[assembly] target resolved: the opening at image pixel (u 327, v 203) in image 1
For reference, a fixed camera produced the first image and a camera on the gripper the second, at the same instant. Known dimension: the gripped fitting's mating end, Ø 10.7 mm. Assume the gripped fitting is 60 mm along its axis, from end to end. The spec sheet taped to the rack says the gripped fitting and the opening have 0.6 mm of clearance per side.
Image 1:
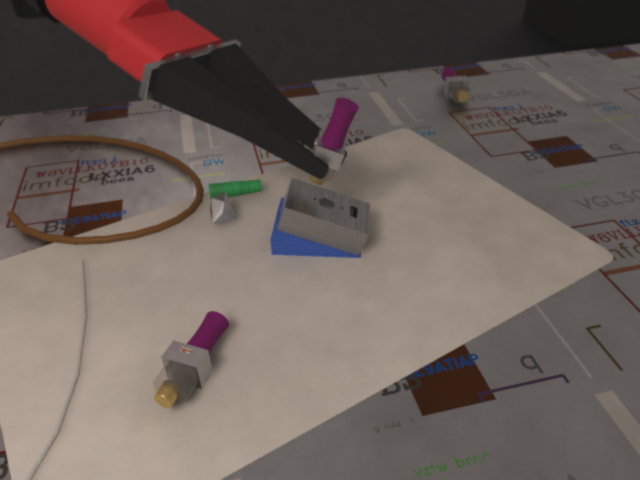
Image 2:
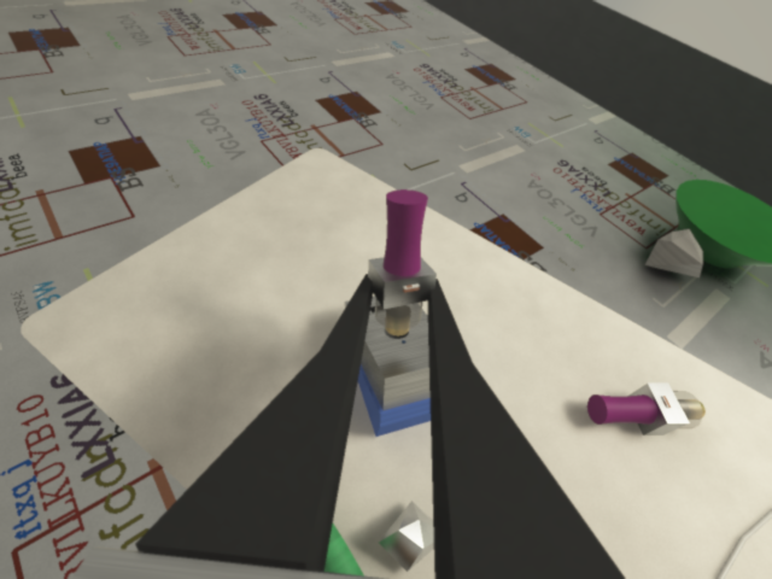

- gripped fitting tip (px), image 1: (316, 180)
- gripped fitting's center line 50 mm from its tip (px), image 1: (341, 117)
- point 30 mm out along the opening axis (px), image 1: (341, 168)
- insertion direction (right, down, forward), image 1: [-0.32, 0.72, 0.62]
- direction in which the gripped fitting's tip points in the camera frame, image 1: [-0.32, 0.72, 0.62]
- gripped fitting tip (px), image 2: (397, 328)
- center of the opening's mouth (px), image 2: (396, 330)
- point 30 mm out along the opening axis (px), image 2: (400, 277)
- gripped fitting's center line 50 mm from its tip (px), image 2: (405, 222)
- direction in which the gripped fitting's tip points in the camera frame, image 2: [-0.03, 0.83, 0.56]
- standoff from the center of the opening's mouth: 11.8 mm
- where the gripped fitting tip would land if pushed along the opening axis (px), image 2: (395, 348)
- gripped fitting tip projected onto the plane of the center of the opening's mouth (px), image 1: (311, 193)

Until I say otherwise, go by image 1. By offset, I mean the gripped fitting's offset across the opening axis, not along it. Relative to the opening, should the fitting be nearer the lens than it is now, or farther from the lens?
Nearer

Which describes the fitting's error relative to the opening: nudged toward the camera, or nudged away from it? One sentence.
It's nudged away from the camera.

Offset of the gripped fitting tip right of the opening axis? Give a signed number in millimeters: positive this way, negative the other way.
-12.6

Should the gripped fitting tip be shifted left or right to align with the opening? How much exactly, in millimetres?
right, 12.6 mm
